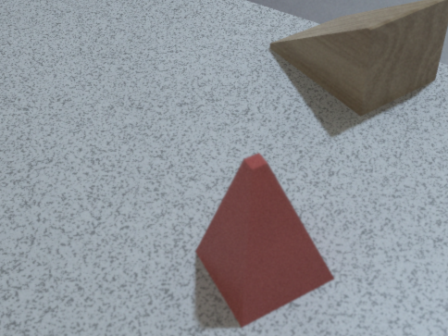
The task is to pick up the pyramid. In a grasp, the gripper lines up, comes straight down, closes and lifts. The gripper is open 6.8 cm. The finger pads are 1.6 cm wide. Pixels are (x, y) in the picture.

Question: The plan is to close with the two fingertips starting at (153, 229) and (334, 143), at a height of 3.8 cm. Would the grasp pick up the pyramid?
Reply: Yes
